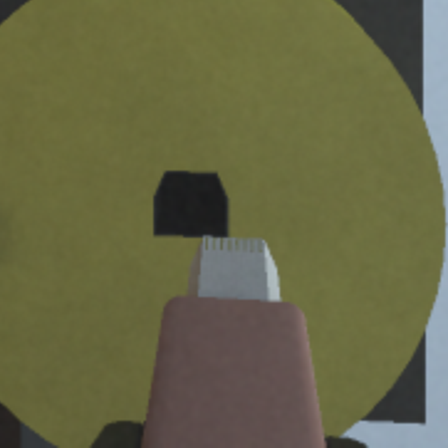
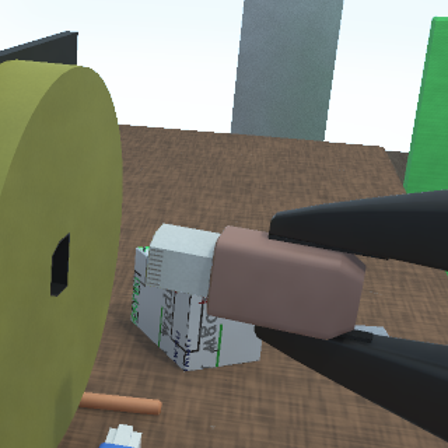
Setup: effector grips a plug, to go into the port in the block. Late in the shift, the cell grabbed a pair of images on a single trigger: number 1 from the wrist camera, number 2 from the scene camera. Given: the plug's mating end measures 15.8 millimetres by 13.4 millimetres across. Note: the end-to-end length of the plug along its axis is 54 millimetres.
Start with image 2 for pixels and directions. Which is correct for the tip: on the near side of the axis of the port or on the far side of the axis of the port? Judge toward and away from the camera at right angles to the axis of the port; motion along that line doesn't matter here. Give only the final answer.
near side
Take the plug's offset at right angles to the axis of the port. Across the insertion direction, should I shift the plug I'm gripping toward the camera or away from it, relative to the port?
I should shift it away from the camera.
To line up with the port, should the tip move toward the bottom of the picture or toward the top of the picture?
down
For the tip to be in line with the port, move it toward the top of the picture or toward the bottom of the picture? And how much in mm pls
7 mm down
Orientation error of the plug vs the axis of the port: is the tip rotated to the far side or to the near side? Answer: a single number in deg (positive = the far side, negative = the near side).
-0.3
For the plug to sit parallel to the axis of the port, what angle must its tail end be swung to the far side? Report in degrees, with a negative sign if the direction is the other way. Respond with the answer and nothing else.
-0.3
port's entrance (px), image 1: [190, 204]
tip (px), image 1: [233, 274]
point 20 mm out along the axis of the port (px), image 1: [186, 261]
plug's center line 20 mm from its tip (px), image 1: [233, 365]
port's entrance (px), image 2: [60, 267]
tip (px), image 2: [153, 257]
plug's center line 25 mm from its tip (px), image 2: [245, 275]
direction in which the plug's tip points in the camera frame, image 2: [-0.93, -0.18, 0.33]
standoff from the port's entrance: 28 mm
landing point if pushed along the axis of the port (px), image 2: [57, 241]
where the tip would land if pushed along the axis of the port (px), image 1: [229, 191]
